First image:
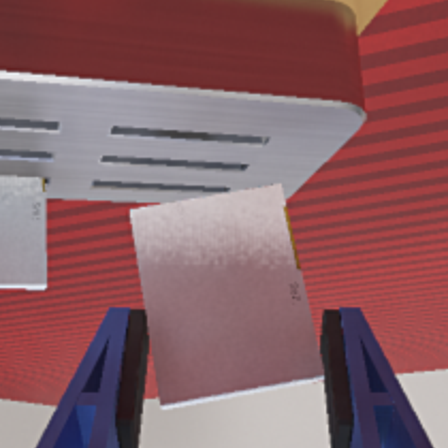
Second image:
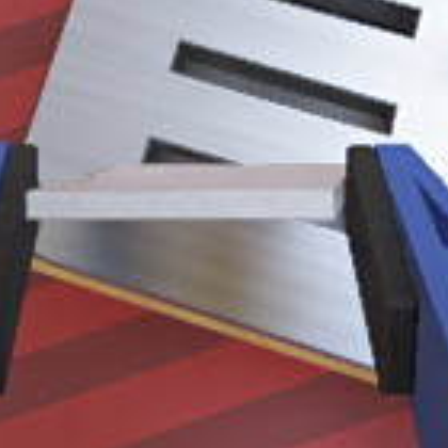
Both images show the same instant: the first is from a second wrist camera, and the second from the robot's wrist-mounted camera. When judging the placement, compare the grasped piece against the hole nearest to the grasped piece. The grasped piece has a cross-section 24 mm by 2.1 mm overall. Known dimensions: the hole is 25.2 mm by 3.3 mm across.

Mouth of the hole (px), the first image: [190, 137]
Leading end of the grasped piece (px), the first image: [205, 198]
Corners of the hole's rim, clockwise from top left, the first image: [113, 127], [268, 138], [262, 146], [110, 135]
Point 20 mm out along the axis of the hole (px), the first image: [197, 258]
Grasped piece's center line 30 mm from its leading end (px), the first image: [240, 380]
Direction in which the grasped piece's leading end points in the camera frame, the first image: [-0.18, -0.93, 0.33]
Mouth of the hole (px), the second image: [255, 186]
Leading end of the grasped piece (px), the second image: [236, 174]
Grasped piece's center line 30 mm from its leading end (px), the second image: [180, 203]
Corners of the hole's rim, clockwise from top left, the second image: [150, 138], [371, 206], [363, 237], [141, 167]
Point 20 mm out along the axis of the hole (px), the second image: [252, 173]
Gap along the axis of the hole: 10.3 mm
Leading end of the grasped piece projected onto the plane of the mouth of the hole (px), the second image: [239, 181]
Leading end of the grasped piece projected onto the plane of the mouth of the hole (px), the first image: [202, 137]

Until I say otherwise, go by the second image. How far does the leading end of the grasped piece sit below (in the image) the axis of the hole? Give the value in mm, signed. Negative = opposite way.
-0.5

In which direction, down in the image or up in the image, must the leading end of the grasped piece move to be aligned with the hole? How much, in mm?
Down, 0.5 mm

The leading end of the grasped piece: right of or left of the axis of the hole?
Left

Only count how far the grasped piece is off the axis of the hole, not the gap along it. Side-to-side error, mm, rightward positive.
-1.8 mm

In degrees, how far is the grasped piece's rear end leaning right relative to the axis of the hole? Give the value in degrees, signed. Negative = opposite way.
-7

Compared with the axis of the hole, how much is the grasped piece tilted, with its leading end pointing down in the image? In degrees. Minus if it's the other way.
-8

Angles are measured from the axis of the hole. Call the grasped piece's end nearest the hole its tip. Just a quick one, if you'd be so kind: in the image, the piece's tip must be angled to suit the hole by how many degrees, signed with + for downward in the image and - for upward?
+8°

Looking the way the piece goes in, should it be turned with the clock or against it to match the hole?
With it

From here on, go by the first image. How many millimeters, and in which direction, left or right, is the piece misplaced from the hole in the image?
1.8 mm, right

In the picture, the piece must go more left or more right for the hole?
More left
